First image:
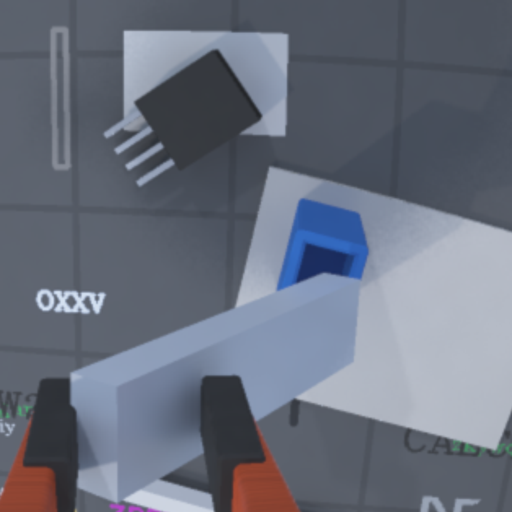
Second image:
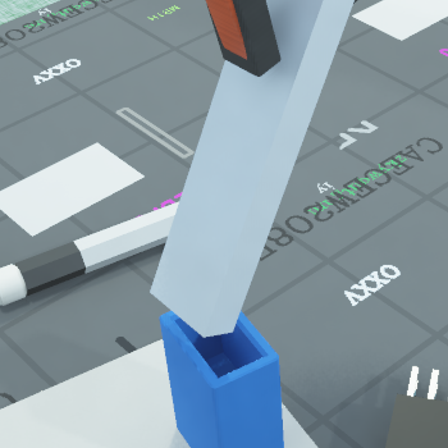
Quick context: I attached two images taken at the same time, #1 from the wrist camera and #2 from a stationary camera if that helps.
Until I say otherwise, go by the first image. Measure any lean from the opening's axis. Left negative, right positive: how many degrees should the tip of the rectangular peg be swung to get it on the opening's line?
-27°
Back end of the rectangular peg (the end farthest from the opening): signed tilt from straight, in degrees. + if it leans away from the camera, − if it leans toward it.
-5°
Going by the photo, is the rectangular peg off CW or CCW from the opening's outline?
It's off 12° CCW.
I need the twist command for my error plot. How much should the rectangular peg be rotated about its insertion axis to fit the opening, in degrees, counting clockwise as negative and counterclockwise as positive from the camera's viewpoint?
-12°
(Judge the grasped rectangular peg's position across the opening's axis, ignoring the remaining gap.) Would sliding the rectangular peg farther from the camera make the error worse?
Yes
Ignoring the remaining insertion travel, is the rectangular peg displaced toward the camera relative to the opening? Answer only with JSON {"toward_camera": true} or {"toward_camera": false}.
{"toward_camera": false}
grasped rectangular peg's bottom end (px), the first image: x=339, y=317
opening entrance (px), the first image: x=318, y=293
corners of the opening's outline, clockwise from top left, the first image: x=306, y=243, x=354, y=256, x=330, y=342, x=283, y=330
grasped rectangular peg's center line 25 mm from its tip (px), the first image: x=282, y=345
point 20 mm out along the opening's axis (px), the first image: x=318, y=322
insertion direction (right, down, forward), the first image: [0.22, -0.34, 0.91]
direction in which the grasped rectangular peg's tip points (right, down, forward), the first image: [0.64, -0.24, 0.73]
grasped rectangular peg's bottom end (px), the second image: x=190, y=312
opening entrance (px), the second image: x=217, y=335
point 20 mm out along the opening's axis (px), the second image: x=210, y=268
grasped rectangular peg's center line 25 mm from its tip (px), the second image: x=226, y=209
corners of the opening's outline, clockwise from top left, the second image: x=173, y=317, x=217, y=299, x=263, y=354, x=217, y=375
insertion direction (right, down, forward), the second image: [0.03, 0.74, 0.67]
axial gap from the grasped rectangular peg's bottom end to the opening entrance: 9 mm
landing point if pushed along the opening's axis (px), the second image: x=194, y=340
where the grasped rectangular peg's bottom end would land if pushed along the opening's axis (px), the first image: x=338, y=305
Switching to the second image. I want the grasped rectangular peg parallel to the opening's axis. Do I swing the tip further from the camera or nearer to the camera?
further
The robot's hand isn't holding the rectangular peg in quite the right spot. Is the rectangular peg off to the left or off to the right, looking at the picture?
It's off to the left.
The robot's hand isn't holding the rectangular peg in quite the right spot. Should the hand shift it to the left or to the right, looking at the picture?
It should shift it to the right.
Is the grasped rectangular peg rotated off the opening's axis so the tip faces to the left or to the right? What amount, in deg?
left, 23°
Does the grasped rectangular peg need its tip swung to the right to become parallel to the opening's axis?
yes
